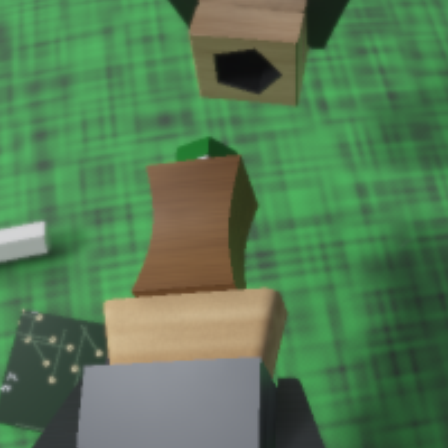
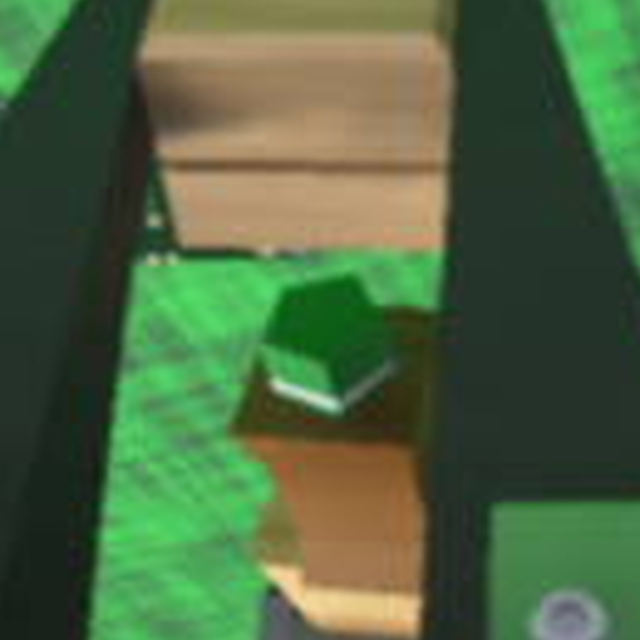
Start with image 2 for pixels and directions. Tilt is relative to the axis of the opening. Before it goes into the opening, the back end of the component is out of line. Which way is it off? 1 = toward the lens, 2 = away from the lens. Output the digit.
1
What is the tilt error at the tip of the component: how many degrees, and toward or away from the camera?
4° away from the camera
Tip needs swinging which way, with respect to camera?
Toward the camera.
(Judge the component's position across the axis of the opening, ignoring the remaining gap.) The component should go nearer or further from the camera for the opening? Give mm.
Nearer, 2 mm.
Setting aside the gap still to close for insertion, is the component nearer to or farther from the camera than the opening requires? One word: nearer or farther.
farther
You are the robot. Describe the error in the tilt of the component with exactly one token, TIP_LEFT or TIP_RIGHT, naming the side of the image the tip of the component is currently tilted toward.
TIP_LEFT
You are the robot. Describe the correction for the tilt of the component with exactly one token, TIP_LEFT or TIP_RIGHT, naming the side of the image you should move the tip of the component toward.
TIP_RIGHT
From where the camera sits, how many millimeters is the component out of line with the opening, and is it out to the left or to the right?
4 mm, to the left
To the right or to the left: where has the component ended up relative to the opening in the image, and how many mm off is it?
To the left, 4 mm
